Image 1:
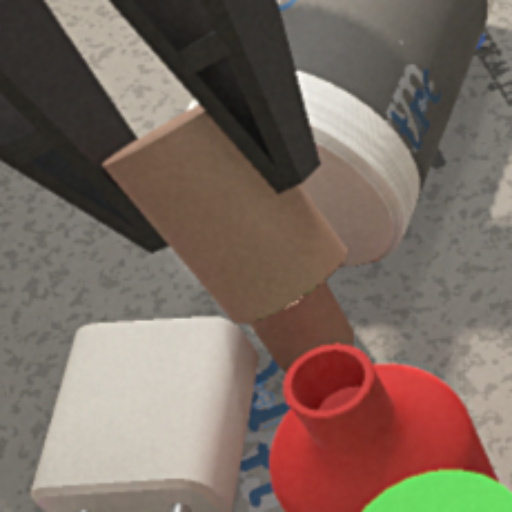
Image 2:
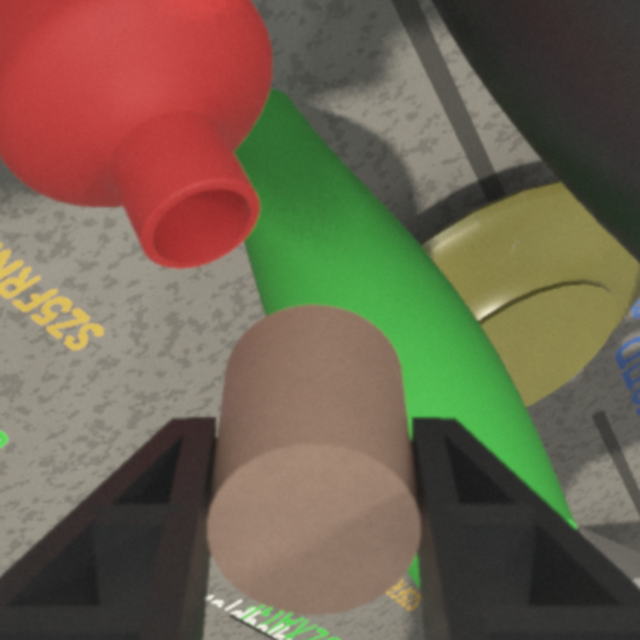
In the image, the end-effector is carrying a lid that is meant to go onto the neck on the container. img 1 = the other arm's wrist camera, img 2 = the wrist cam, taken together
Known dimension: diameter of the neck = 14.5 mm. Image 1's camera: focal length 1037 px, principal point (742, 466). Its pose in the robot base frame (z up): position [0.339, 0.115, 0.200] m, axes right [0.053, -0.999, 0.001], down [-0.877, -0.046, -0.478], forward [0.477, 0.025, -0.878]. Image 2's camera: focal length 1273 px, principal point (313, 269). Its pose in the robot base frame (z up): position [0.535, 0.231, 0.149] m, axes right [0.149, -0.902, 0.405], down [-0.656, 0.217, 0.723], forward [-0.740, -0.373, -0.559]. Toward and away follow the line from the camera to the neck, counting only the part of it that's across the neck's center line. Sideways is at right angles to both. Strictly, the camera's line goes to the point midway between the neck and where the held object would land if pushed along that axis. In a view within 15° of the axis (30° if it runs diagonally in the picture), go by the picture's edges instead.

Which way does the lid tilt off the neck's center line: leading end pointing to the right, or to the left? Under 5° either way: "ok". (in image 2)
right
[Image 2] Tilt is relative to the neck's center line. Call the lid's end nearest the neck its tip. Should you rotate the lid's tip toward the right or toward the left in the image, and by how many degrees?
Toward the left, 15°
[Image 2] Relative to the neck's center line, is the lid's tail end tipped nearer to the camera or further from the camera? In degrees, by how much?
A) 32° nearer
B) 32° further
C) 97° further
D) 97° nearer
A
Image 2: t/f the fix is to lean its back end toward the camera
false
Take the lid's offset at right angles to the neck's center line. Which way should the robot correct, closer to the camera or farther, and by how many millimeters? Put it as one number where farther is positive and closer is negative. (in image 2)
-1.1 mm
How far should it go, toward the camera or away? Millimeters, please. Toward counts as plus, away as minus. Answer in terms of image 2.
+1.1 mm
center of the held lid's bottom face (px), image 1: (291, 286)
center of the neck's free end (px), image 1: (328, 379)
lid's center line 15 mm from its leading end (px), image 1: (220, 193)
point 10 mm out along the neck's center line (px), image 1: (305, 344)
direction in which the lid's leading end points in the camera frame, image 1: [0.41, 0.74, 0.54]
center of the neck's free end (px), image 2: (202, 226)
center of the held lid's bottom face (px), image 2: (313, 381)
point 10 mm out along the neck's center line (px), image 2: (234, 290)
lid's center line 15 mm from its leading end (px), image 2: (313, 465)
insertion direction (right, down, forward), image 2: [-0.40, -0.72, 0.56]
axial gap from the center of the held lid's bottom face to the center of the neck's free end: 0.0241 m
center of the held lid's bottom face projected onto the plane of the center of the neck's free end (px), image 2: (229, 219)
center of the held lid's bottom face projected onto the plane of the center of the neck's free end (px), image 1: (348, 379)
